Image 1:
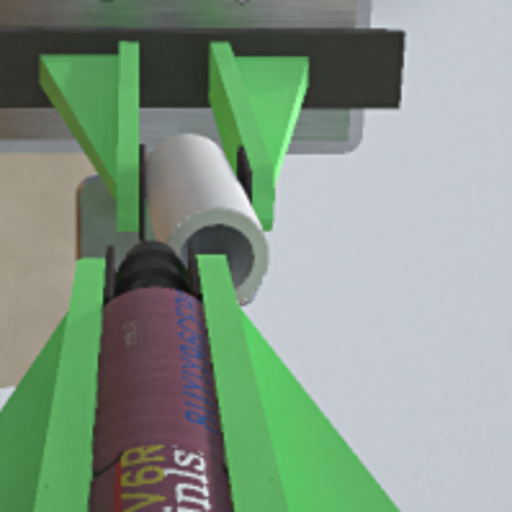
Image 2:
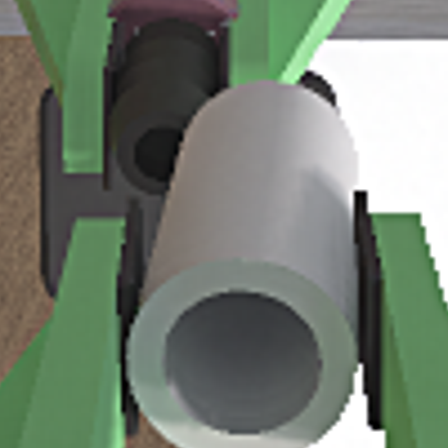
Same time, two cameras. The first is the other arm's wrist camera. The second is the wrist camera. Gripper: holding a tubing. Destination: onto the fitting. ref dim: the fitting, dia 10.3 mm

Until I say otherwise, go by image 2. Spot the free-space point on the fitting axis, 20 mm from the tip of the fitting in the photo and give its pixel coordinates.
[153, 245]
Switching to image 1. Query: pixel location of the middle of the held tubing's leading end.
[216, 259]
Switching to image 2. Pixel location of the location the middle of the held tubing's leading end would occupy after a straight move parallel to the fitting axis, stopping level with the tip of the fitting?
[268, 158]
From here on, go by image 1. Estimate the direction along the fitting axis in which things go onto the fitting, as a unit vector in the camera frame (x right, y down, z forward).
[0.00, 0.28, -0.96]
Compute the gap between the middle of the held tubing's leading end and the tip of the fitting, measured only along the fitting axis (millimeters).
1.3 mm
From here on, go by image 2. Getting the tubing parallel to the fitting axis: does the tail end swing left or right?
Right
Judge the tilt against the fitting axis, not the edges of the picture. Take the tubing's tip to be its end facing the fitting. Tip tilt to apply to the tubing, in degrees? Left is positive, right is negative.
+4°
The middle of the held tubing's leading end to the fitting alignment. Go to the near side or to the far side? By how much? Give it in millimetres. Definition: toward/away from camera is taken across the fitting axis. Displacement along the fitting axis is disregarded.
Near side, 0.2 mm
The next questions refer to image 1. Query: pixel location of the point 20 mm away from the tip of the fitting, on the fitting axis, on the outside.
[149, 217]
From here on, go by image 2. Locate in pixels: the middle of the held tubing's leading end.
[269, 163]
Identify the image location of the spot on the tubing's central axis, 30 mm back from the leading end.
[248, 313]
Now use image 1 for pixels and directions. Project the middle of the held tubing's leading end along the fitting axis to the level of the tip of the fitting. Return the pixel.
[217, 263]
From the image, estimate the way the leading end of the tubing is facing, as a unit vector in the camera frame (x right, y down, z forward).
[0.07, 0.28, -0.96]
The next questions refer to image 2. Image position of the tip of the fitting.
[163, 153]
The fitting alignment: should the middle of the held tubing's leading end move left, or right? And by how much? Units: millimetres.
Left, 9.2 mm
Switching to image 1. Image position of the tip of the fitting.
[151, 267]
